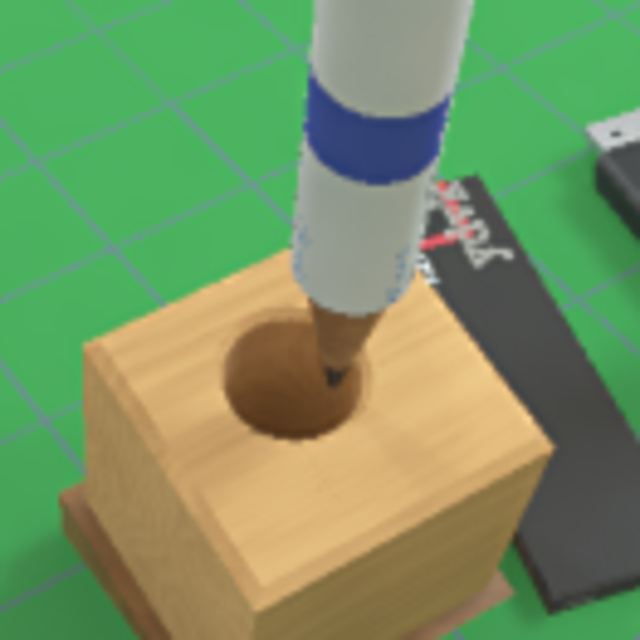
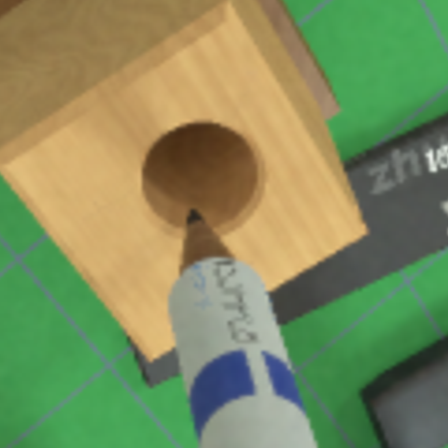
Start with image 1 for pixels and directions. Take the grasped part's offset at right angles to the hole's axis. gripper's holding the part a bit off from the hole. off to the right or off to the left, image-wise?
to the right
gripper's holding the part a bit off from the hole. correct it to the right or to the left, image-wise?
to the left
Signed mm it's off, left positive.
-5.0 mm
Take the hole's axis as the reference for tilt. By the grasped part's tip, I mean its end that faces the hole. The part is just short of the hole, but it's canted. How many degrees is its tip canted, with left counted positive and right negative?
-2°
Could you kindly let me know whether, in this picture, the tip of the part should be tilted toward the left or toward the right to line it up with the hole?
The tip should be tilted toward the left.
